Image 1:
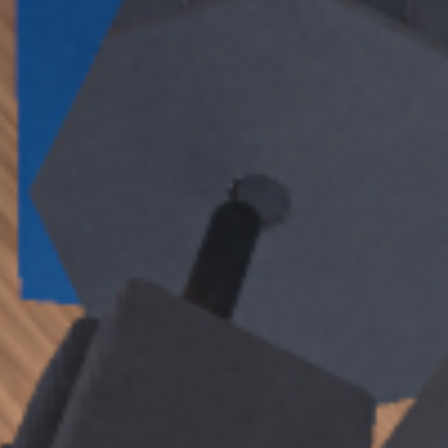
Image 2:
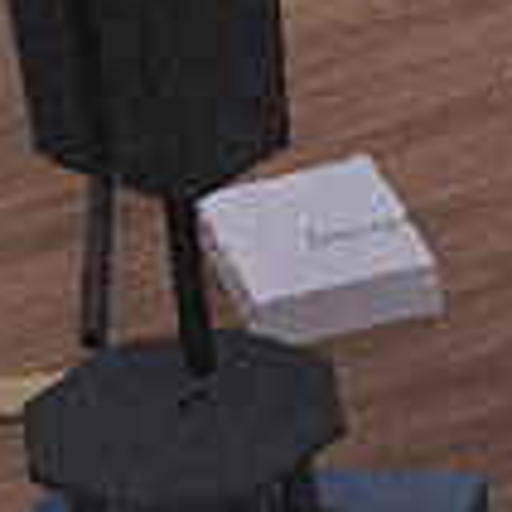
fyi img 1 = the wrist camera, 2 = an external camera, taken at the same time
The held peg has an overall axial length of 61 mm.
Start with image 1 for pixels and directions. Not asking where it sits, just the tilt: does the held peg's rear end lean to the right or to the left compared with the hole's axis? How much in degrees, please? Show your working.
Tip at [238, 218]
10 mm back along its center line: [214, 283]
If it were straight, that would be at [217, 284]
The difference has a component of 3.4 px to the left
At about 12.45 px/mm, that's 3.4 / 12.45 = 0.3 mm
Its rear end leans asin(0.3 / 10) = 2° that way, so its tip points to the right
Final answer: Left, 2°

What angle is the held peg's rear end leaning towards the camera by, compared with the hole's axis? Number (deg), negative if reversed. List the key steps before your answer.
If it were straight, the held peg would be seen about 34° from end-on
It's seen about 33° from end-on
Its rear end leans 34 - 33 = 1° nearer to the camera, so its tip points further from the camera
Final answer: 1

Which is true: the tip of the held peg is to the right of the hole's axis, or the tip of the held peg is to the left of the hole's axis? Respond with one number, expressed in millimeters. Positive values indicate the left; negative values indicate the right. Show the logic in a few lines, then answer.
Tip at [238, 218], hole at [258, 203]
Gap along the axis ≈ 3.9 mm
Pushed straight in, it lands at [245, 194]
Its miss has a component of 15.2 px to the left
Scale that way ≈ 11.55 px/mm
Offset = 15.2 / 11.55 = 1.3 mm
Final answer: 1.3
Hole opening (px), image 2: [196, 402]
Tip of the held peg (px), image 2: [201, 372]
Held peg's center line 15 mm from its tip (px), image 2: [188, 272]
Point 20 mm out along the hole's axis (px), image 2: [176, 270]
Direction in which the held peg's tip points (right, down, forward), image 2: [0.11, 0.92, 0.36]
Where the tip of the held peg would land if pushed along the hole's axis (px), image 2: [205, 397]

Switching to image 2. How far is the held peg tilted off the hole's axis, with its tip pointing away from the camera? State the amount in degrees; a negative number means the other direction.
-1
